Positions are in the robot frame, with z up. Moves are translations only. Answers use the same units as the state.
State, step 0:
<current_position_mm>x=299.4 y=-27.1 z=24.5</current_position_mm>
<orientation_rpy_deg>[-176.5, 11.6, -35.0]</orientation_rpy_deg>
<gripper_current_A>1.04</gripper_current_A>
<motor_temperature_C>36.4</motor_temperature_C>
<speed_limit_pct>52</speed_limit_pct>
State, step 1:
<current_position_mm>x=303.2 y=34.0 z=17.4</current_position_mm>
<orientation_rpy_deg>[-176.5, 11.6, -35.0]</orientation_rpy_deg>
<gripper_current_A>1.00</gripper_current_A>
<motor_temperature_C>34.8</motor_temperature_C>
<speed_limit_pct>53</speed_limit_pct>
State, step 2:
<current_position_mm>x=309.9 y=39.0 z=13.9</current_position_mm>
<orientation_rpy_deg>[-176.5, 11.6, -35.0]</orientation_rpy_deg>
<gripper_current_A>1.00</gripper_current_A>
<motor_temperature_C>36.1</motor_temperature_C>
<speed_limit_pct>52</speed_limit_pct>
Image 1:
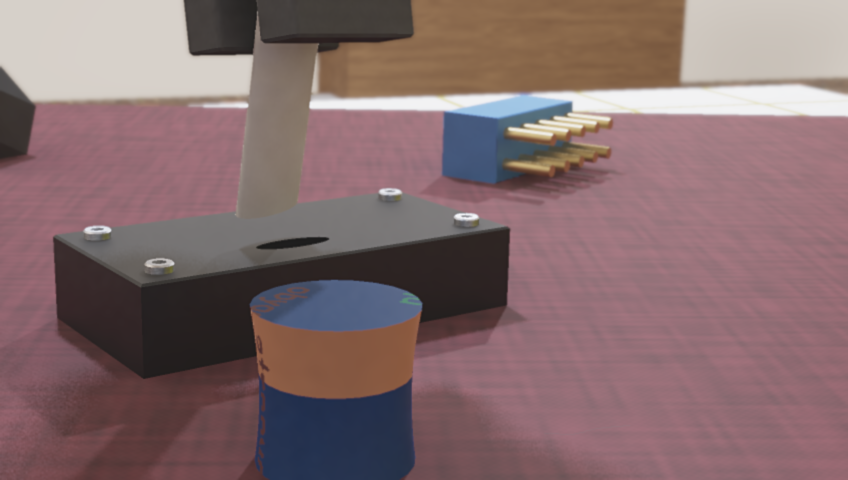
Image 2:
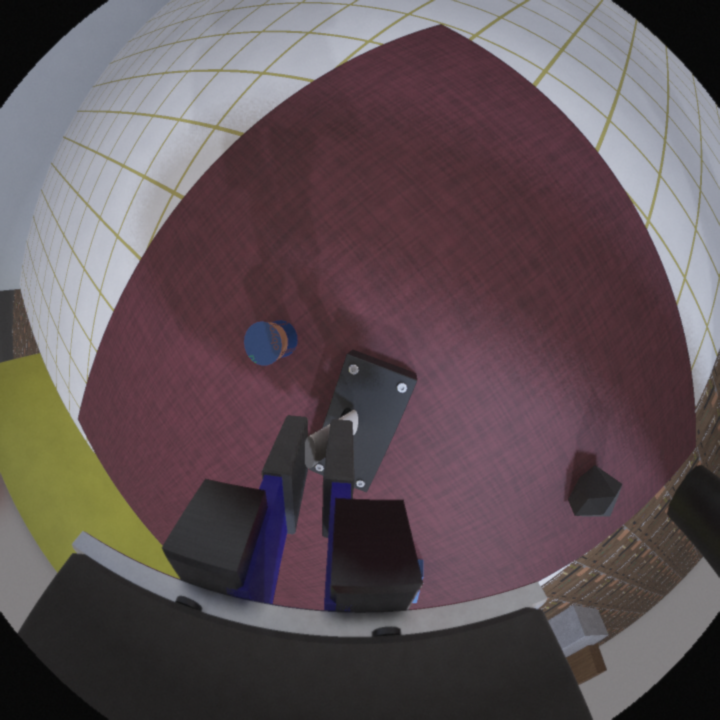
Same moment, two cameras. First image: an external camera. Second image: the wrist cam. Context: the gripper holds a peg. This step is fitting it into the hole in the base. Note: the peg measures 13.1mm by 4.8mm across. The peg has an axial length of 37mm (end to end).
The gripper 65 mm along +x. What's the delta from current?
x=65.0 y=0.0 z=0.0
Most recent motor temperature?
36.1 C
